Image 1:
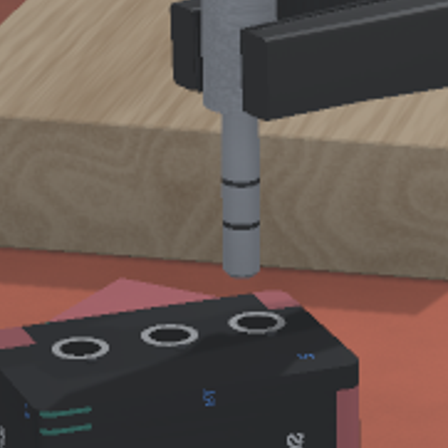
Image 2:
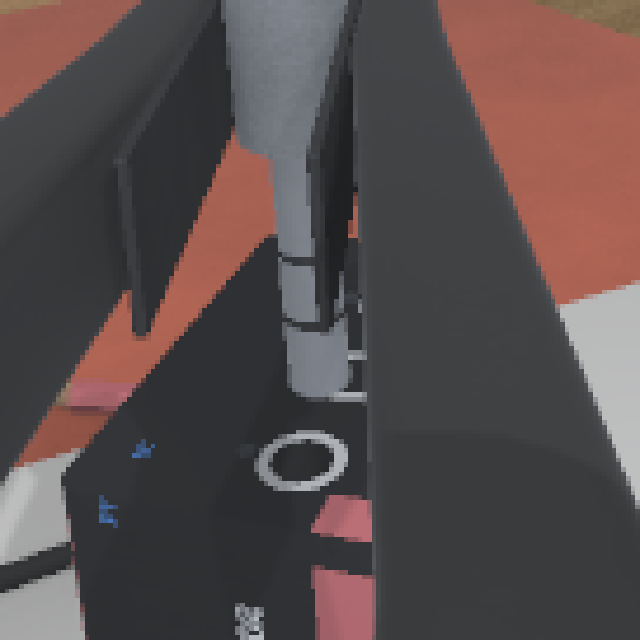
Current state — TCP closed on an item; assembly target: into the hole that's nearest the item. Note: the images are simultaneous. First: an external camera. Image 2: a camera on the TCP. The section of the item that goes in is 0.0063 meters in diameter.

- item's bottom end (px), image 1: (241, 274)
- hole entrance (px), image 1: (257, 322)
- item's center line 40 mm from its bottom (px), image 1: (239, 45)
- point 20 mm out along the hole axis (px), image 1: (254, 211)
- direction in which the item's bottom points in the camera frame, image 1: [-0.03, 0.87, 0.49]
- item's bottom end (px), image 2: (320, 386)
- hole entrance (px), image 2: (302, 461)
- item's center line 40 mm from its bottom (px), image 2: (291, 37)
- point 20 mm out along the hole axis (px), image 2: (288, 297)
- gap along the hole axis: 8 mm
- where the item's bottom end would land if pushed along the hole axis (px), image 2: (325, 452)
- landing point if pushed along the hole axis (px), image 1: (242, 320)

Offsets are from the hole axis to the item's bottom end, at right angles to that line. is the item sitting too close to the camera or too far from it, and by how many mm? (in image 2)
too far from the camera, 1 mm

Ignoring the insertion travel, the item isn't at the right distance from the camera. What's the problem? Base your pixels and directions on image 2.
It's too far from the camera.

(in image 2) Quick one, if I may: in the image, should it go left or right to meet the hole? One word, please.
left

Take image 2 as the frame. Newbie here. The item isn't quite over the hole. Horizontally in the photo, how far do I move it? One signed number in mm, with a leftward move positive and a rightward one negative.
+3 mm

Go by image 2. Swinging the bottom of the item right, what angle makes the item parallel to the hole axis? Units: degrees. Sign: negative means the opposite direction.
0

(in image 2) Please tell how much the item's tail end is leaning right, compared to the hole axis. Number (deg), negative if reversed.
0
